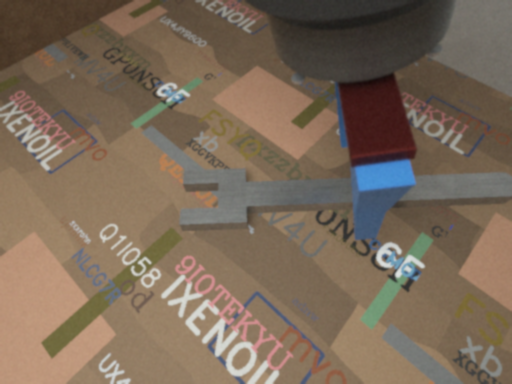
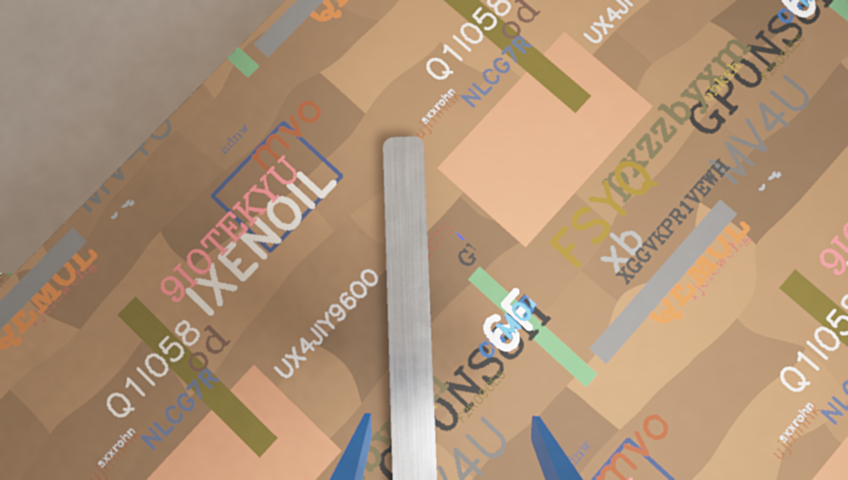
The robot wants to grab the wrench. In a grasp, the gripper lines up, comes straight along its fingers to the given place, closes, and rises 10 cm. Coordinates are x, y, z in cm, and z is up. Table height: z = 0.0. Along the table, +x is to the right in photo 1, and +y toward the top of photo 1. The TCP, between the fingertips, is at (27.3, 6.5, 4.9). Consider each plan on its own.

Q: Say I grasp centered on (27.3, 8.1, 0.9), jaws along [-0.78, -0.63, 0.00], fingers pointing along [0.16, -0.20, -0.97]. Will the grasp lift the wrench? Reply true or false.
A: false

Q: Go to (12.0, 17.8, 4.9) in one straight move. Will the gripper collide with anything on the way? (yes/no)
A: no

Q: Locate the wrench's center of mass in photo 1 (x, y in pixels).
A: (332, 194)

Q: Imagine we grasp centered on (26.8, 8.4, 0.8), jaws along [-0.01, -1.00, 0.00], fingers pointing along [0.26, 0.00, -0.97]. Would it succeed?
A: Yes

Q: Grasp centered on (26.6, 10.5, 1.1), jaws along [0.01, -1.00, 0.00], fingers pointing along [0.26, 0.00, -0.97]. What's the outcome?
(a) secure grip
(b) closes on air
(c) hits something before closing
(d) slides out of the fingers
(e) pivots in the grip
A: a

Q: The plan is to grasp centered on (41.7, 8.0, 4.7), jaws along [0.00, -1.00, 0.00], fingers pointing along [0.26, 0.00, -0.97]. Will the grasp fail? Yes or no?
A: Yes

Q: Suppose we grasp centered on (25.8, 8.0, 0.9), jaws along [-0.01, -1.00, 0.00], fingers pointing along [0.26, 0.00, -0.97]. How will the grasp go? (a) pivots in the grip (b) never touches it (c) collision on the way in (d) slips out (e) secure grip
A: e

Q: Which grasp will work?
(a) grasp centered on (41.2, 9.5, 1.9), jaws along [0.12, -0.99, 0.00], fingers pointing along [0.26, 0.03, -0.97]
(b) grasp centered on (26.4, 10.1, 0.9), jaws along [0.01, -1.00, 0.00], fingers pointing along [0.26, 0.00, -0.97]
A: (b)

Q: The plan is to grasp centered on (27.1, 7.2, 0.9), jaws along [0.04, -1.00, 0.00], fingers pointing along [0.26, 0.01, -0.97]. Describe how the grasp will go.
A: It's held firmly, and lifts cleanly.
